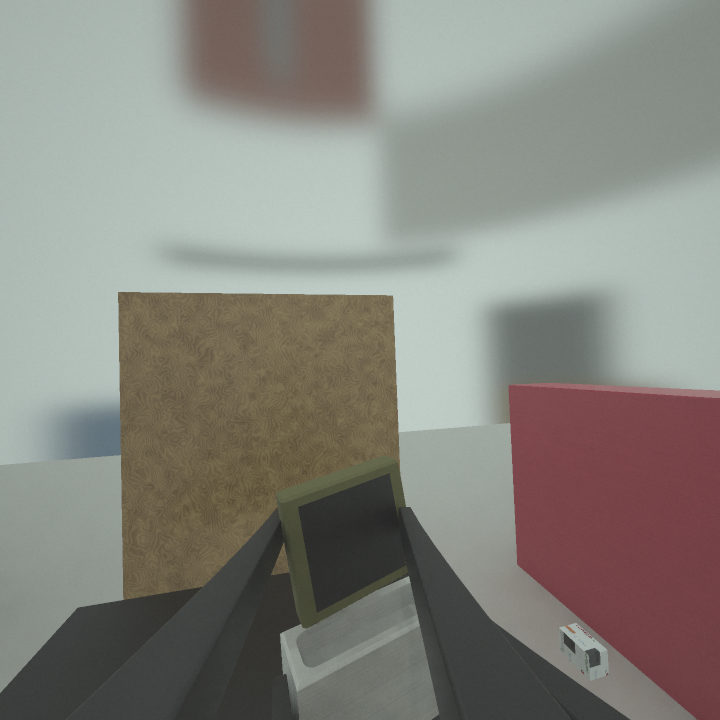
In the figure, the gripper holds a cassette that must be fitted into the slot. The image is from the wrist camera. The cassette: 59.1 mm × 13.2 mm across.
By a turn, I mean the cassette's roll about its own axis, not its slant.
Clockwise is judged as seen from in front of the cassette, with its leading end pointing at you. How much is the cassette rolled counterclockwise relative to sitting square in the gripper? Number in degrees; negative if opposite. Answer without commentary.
-26
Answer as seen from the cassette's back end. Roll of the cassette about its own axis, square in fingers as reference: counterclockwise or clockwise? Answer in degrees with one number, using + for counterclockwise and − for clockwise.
26
